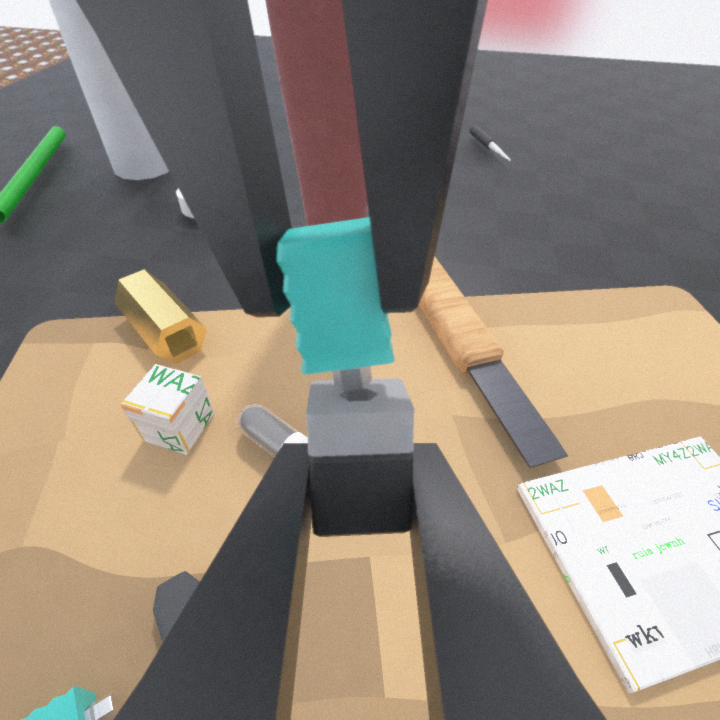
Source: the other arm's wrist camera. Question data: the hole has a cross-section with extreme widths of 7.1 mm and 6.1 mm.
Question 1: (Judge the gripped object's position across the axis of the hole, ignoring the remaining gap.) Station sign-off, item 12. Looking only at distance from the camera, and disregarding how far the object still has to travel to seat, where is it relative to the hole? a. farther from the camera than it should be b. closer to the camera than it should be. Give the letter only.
a
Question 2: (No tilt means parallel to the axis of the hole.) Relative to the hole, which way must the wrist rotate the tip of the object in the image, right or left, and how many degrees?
Left, 7 degrees
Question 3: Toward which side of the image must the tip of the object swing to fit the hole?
Left
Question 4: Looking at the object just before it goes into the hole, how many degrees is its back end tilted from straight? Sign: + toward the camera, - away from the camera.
+9°
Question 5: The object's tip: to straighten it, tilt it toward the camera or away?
Toward, by 9°.
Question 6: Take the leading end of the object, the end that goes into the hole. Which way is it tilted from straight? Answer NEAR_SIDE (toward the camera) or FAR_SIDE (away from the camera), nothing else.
FAR_SIDE
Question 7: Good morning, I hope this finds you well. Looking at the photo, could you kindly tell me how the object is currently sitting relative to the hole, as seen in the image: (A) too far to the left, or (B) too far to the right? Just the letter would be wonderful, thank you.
A
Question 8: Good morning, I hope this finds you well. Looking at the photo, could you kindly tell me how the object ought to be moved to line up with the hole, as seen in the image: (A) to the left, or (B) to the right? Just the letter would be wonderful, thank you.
B
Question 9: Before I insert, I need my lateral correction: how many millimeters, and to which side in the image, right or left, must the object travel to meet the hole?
1 mm, right
